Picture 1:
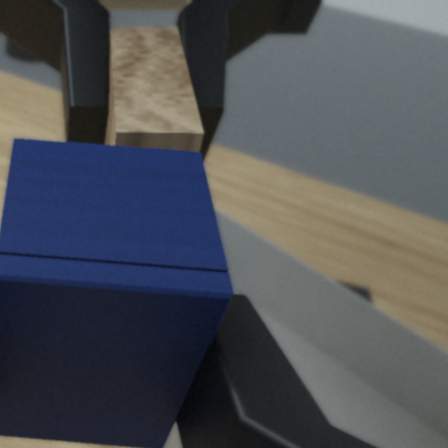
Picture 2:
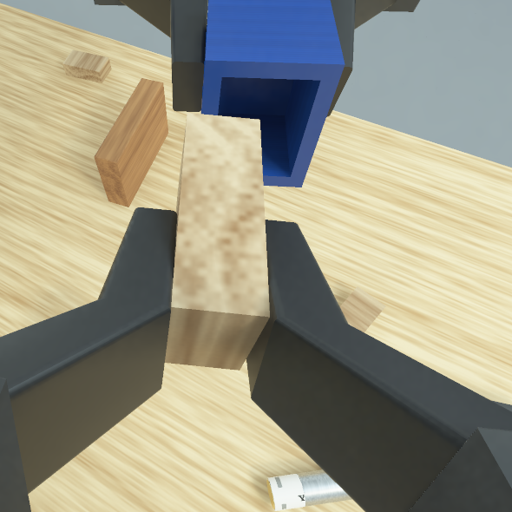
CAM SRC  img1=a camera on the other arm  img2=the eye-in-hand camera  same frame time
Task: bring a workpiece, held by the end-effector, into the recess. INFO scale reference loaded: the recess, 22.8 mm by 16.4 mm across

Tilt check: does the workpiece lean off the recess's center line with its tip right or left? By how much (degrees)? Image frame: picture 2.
0°

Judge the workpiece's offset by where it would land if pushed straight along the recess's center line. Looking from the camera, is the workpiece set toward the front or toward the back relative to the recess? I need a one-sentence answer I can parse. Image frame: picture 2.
It is set toward the front.

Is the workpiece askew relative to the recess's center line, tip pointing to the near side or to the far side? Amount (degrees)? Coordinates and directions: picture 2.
0°

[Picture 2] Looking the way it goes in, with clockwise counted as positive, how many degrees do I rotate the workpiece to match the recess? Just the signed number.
-4

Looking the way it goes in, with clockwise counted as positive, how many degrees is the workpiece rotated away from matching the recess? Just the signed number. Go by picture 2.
+4
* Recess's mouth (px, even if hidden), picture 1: (90, 238)
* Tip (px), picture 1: (150, 189)
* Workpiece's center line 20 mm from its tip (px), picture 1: (141, 118)
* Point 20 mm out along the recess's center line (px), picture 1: (90, 157)
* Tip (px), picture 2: (214, 158)
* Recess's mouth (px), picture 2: (259, 132)
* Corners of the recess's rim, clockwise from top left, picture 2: (221, 77), (320, 80), (290, 177), (211, 173)
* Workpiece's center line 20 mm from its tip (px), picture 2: (212, 252)
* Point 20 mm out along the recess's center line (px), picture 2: (263, 214)
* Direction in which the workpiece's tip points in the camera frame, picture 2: [0.09, -0.83, 0.55]
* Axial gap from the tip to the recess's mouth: 9.6 mm
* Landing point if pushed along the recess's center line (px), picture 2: (216, 121)
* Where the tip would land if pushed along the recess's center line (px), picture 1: (155, 231)
